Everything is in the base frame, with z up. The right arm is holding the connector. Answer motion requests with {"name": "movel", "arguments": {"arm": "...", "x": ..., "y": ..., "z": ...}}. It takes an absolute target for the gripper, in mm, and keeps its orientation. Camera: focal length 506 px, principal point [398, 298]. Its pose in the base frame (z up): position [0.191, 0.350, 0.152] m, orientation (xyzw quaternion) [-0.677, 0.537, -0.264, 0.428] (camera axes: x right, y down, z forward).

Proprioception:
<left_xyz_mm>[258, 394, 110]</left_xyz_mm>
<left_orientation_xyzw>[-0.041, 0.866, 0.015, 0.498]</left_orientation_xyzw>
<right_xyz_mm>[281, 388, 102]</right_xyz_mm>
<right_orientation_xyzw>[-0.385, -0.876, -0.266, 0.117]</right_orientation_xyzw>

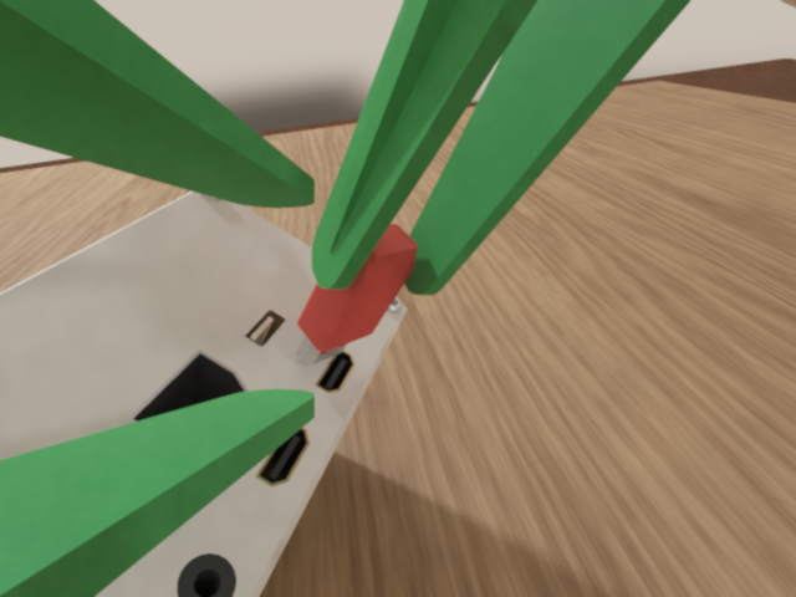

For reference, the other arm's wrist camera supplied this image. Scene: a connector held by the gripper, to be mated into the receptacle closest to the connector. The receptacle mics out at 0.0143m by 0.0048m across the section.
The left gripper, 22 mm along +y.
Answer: {"name": "movel", "arguments": {"arm": "left", "x": 258, "y": 416, "z": 110}}
